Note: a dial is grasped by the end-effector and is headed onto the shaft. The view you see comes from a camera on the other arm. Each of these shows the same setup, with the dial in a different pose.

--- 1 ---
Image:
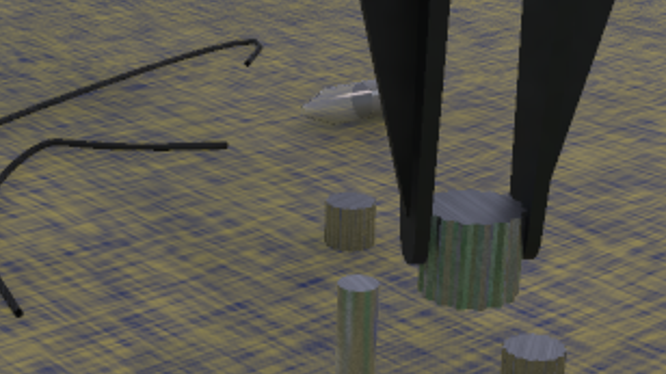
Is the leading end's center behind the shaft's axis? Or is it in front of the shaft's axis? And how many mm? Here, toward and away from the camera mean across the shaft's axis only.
in front, 8.0 mm
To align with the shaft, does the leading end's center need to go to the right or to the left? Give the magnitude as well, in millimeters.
left, 18.2 mm
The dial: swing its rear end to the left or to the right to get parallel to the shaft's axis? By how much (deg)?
right, 0.1°
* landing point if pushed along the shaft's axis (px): (466, 308)
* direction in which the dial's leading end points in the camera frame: [-0.02, 0.87, 0.50]

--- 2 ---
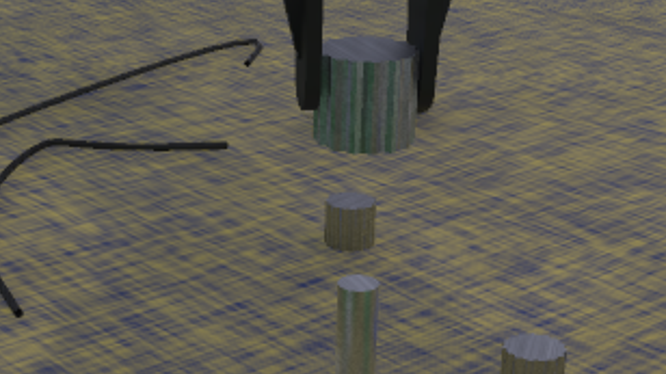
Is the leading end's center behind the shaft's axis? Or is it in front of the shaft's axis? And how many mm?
0.0 mm
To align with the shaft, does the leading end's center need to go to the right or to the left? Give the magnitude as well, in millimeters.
0.0 mm
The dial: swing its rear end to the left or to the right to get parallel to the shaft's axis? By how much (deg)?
0.0°
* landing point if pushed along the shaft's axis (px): (358, 283)
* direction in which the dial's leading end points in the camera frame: [-0.02, 0.87, 0.50]

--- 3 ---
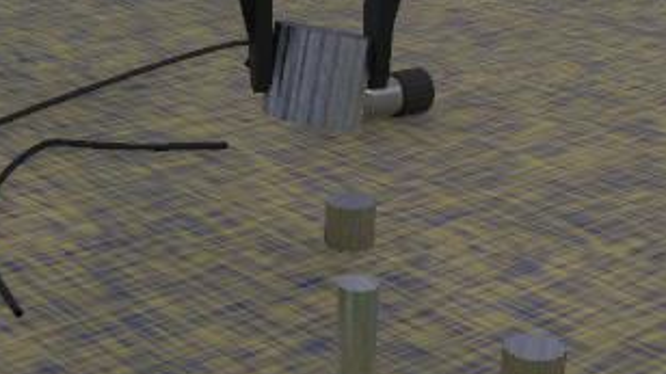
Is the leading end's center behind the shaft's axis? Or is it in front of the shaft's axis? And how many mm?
behind, 5.2 mm
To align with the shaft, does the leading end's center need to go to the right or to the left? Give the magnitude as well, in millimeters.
right, 8.7 mm
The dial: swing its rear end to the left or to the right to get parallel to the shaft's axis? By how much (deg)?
left, 8.6°
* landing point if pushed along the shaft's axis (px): (307, 269)
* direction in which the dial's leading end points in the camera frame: [-0.17, 0.93, 0.34]
